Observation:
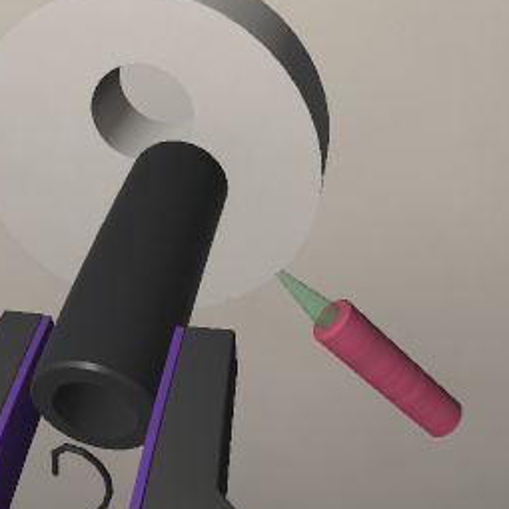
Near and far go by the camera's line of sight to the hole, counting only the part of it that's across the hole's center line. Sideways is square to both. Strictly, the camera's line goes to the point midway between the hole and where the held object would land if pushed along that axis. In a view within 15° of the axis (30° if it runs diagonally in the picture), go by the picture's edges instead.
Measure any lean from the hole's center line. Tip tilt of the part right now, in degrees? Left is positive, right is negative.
+2°
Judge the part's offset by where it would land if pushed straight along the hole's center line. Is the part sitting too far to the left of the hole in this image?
No
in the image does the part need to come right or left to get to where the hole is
left
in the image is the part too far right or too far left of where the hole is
too far right
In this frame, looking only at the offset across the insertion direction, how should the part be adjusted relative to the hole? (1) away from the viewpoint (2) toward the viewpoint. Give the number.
2
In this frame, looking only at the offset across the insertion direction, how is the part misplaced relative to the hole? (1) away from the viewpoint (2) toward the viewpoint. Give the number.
1
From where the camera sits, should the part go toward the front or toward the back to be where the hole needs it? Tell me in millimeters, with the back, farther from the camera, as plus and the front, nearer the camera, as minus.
-10.1 mm
